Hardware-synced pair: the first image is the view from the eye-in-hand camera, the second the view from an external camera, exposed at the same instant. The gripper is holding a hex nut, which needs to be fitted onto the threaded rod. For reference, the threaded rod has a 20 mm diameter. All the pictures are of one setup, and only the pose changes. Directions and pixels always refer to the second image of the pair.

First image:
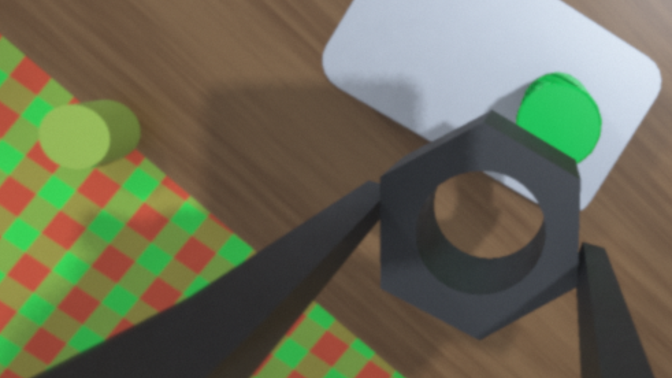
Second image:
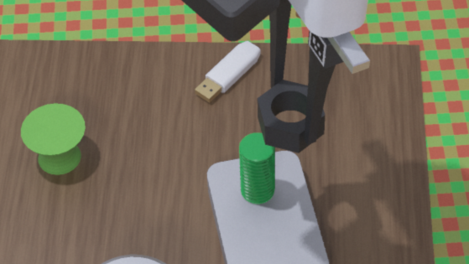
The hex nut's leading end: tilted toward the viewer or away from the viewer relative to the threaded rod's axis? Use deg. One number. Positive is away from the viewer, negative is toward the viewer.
0
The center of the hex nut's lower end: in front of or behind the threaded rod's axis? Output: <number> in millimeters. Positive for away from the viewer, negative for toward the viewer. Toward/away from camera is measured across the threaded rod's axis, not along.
-1.0
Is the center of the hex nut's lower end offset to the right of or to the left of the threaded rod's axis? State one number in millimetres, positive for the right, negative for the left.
18.1
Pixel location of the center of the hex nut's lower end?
(290, 126)
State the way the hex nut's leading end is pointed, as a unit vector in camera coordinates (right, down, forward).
[0.00, 0.61, 0.79]
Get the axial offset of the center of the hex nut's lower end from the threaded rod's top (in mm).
19.9 mm

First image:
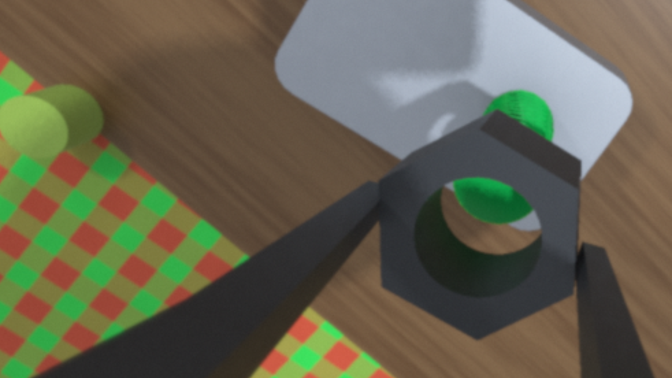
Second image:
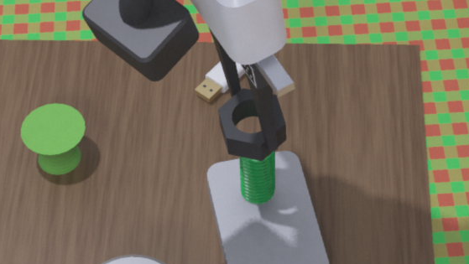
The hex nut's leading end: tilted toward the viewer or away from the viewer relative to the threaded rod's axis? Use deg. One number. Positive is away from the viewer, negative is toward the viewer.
5
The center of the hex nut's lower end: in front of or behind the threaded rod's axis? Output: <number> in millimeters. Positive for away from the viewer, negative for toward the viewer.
-0.1
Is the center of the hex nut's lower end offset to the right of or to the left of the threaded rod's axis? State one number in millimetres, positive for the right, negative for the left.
-2.0
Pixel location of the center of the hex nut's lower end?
(253, 133)
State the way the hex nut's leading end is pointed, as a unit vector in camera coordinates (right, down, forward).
[0.03, 0.54, 0.84]
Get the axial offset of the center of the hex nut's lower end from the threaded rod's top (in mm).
12.3 mm

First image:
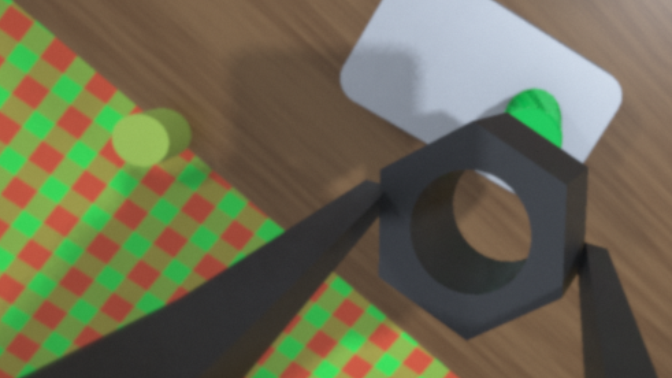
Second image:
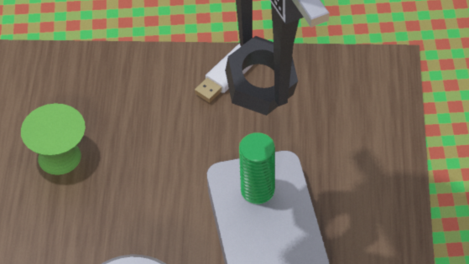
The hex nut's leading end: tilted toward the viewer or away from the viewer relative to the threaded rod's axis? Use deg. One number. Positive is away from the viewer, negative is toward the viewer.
14
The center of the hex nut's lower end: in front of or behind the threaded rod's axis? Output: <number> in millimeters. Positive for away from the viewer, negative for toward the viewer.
-0.9
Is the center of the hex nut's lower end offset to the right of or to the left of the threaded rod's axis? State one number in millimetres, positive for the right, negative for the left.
1.6
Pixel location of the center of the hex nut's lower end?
(259, 82)
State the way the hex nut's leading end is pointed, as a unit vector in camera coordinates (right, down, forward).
[-0.13, 0.40, 0.91]
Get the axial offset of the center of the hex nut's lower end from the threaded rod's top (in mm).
56.6 mm

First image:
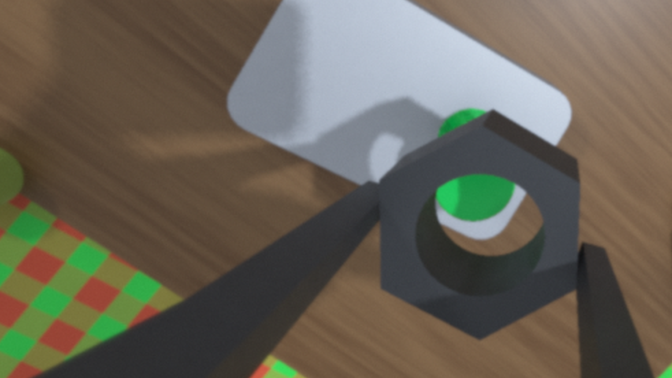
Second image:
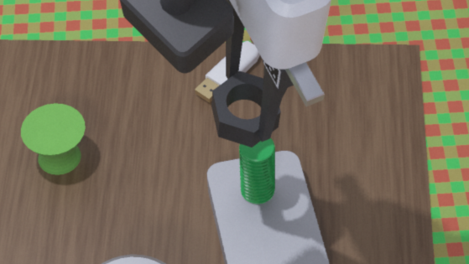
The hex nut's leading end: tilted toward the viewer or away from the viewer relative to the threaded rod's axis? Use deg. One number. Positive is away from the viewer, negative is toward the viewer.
9
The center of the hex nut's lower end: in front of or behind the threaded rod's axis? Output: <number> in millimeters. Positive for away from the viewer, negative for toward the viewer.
-2.5
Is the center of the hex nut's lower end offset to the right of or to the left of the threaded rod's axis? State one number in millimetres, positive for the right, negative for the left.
-6.2
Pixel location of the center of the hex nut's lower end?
(244, 117)
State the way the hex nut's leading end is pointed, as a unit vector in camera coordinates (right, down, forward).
[-0.08, 0.48, 0.87]
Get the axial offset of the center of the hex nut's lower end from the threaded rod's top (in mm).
29.9 mm

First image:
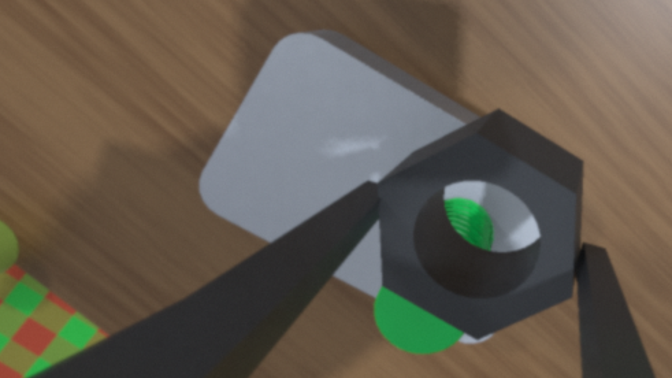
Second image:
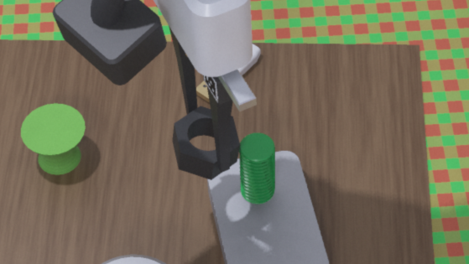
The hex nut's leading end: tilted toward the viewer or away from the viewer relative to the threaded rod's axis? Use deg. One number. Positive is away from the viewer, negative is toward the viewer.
3
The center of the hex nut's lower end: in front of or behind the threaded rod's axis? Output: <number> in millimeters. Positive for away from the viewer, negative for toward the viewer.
-4.2
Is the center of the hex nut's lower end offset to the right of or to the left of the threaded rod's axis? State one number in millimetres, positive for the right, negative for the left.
-28.6
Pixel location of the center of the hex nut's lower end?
(204, 151)
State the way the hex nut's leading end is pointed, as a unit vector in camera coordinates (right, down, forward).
[-0.13, 0.57, 0.81]
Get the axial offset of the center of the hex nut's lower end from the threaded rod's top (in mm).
3.1 mm
